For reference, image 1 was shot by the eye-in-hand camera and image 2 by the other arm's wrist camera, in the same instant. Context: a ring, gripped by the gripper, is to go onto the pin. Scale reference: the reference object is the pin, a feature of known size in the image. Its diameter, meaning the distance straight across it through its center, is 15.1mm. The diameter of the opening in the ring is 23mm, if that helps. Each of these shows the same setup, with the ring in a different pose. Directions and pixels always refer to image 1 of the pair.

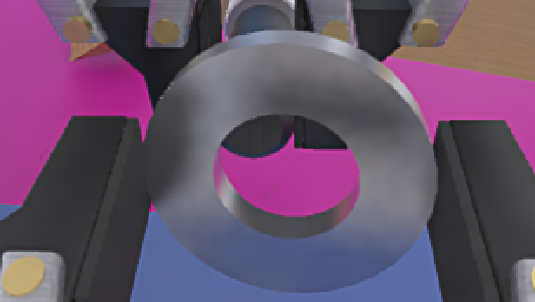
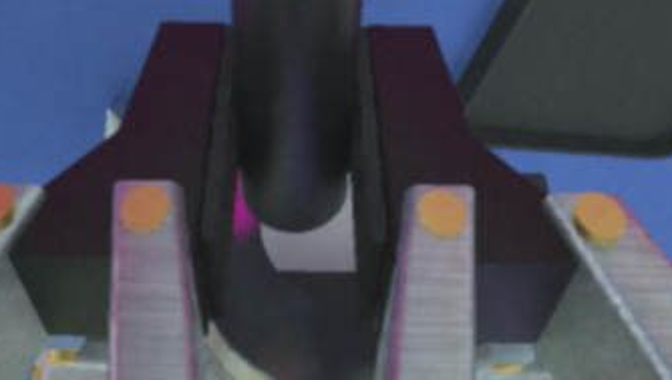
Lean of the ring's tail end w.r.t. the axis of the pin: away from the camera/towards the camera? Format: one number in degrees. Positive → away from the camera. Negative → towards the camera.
1

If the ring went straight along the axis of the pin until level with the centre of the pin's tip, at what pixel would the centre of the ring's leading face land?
[289, 130]

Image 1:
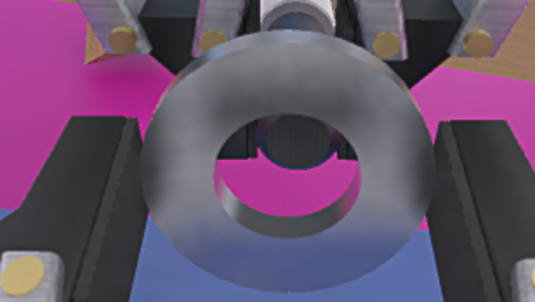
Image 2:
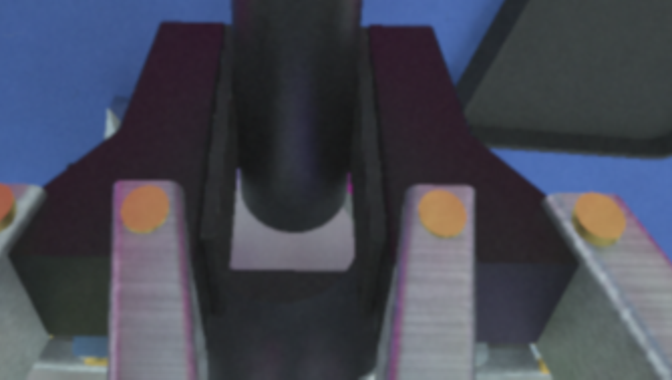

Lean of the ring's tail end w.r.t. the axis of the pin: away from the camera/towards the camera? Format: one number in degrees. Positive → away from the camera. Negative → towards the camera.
0

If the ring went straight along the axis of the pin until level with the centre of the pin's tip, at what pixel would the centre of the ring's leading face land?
[287, 137]

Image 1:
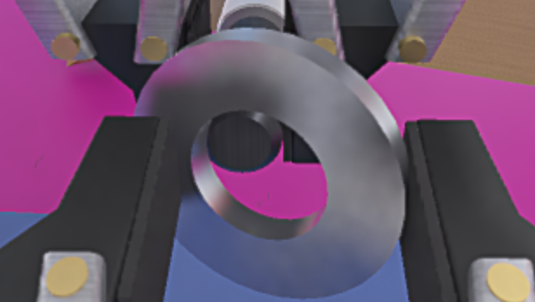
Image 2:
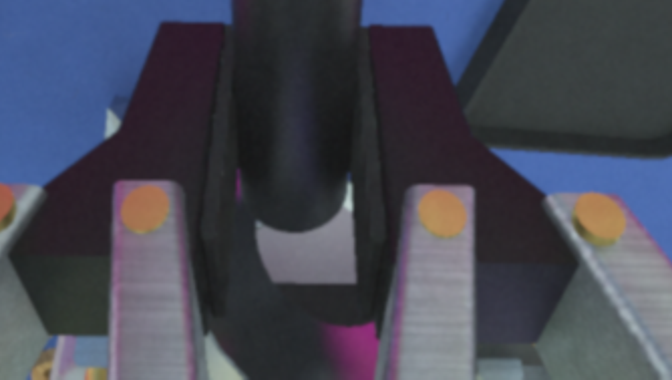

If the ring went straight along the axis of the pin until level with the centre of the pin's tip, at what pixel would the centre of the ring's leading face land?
[271, 132]

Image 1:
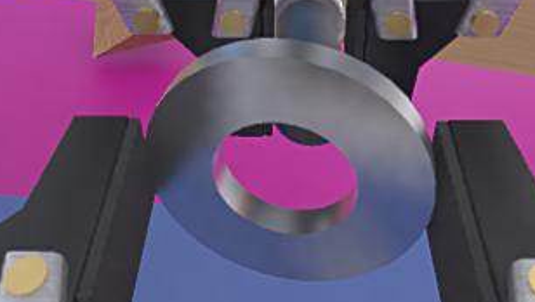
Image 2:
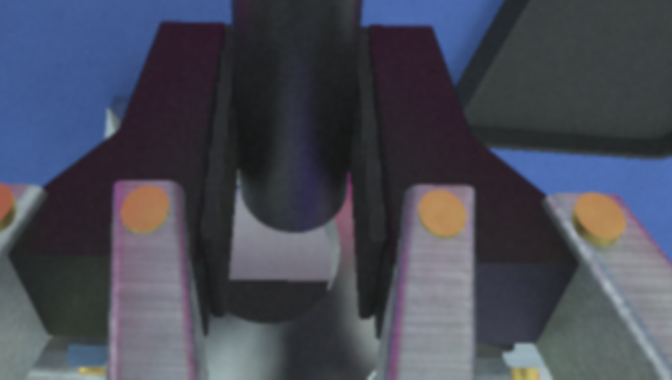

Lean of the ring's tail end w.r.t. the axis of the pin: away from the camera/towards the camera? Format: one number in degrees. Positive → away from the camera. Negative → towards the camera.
8

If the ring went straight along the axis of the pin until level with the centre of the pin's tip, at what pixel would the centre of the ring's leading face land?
[289, 118]

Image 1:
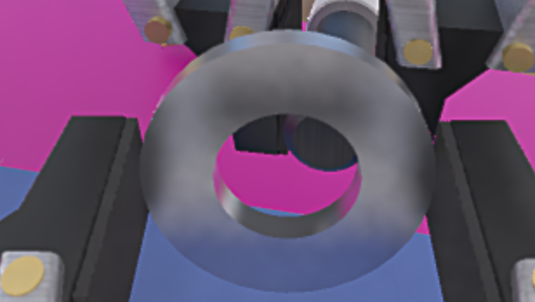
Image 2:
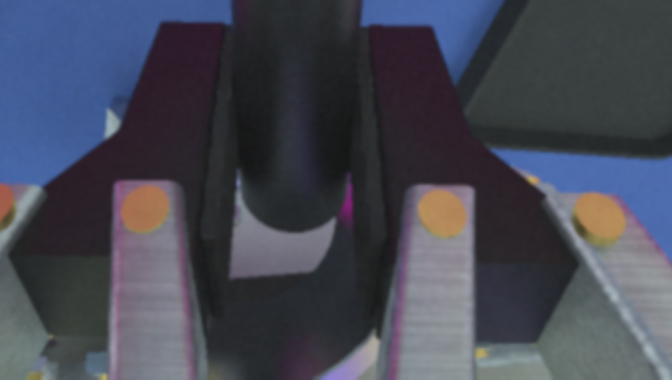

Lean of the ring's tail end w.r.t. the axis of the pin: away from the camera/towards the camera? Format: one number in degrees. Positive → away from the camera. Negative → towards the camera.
-3

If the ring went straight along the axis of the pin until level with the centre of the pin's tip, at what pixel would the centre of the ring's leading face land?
[293, 136]
